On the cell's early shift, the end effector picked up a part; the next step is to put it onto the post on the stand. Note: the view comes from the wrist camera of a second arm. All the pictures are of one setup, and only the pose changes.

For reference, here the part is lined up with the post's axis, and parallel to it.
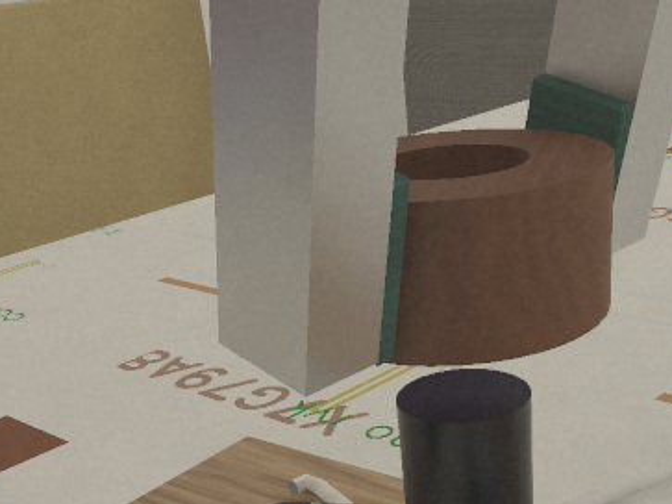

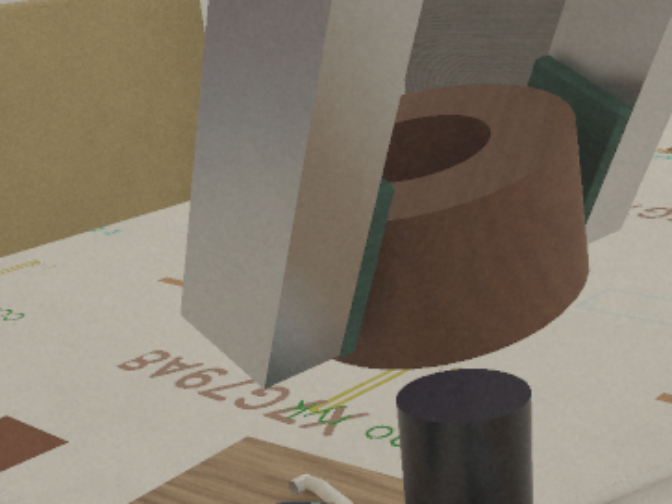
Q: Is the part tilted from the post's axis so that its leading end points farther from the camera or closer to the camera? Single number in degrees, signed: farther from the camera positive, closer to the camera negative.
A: +10
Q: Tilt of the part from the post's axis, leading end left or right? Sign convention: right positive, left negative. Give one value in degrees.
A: +7
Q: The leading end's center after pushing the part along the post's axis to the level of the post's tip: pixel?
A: (446, 390)
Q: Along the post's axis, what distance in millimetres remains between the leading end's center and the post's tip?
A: 12.5 mm

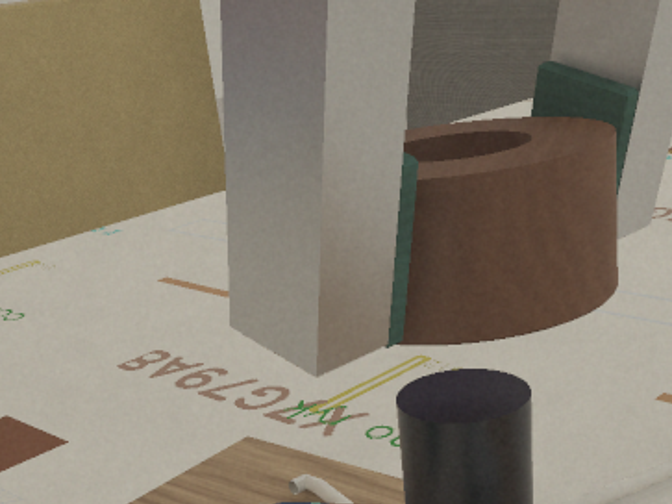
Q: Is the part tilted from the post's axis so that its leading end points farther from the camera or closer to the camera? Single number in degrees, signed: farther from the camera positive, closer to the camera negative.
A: -2
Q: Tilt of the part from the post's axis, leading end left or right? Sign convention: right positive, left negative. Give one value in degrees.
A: +2
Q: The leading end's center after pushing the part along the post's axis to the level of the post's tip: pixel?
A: (471, 388)
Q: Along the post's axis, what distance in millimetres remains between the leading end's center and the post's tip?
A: 11.4 mm

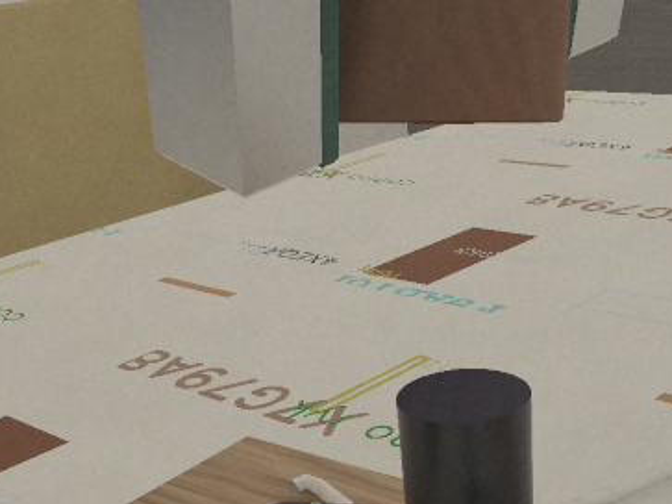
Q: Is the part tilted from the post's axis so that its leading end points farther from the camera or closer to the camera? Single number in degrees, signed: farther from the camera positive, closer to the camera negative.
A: -8
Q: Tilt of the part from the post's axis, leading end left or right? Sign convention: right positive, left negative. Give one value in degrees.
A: -5
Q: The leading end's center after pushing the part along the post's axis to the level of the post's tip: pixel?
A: (424, 382)
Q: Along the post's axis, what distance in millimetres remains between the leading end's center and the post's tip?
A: 30.3 mm

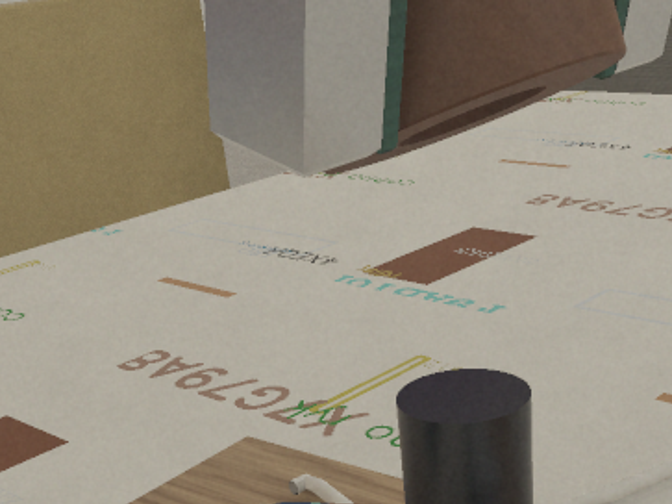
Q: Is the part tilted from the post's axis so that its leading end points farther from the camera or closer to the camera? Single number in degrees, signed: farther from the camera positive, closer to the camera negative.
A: -14
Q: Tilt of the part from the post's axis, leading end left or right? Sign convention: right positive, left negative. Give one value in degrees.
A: +16
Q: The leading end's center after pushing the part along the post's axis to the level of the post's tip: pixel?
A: (482, 382)
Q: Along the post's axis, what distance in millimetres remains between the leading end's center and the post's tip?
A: 30.2 mm

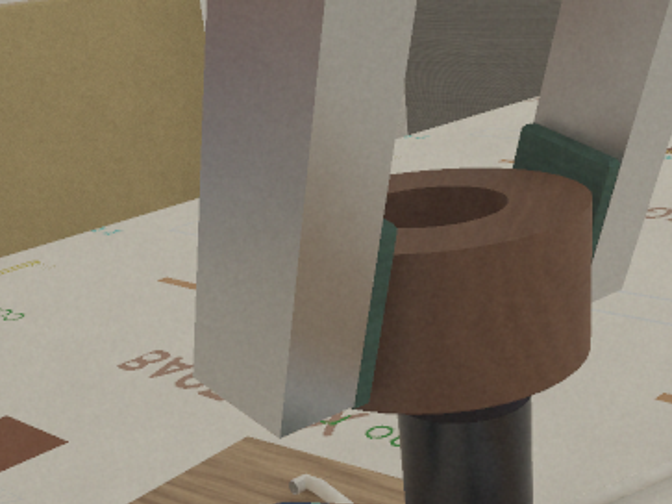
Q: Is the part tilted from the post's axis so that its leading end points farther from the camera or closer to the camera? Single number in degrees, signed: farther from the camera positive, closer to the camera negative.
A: 0
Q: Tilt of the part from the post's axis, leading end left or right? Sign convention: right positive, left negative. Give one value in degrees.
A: 0
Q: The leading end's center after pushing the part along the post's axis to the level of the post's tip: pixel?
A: (443, 405)
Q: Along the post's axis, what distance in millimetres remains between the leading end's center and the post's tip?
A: 6.5 mm

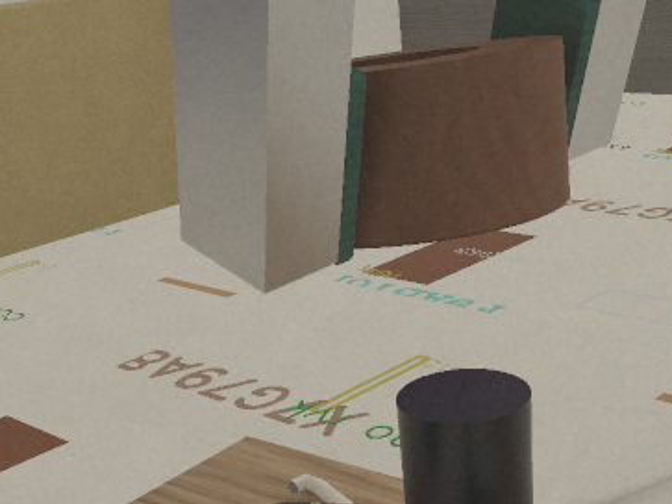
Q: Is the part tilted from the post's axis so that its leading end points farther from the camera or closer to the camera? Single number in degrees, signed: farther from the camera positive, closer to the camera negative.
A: -4
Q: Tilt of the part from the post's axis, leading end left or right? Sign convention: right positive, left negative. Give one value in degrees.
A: +3
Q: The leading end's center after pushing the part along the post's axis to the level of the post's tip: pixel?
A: (432, 374)
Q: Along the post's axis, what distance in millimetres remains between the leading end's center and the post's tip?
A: 19.7 mm
